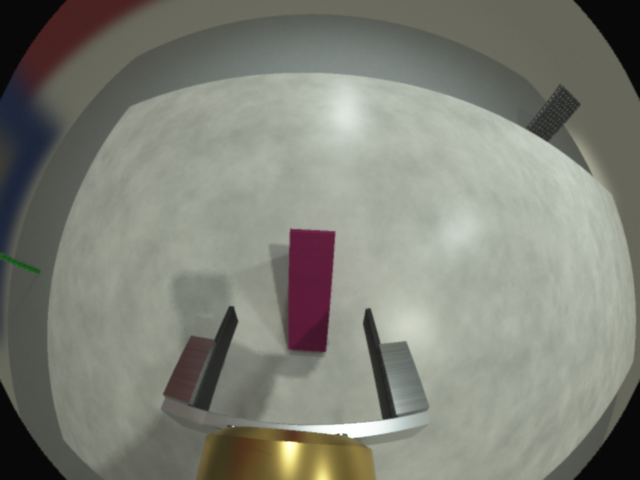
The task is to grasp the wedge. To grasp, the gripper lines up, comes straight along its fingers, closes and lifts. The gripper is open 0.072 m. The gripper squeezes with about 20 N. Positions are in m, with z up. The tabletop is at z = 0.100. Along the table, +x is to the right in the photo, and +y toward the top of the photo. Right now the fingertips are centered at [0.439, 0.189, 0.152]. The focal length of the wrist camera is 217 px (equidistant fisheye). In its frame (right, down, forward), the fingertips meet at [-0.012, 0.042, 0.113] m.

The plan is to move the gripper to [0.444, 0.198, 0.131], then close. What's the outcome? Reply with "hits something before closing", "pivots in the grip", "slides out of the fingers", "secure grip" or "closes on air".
closes on air

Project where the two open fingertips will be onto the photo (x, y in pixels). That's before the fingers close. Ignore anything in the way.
[253, 302] and [364, 303]

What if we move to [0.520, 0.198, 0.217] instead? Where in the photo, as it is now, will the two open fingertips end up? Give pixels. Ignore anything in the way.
[437, 281] and [553, 266]

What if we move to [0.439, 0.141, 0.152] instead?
[236, 393] and [363, 398]
